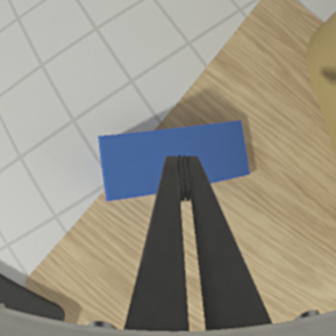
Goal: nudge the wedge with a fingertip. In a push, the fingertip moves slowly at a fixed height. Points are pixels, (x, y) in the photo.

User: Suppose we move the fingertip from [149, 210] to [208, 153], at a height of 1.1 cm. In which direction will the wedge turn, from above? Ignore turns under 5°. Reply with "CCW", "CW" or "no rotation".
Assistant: CCW
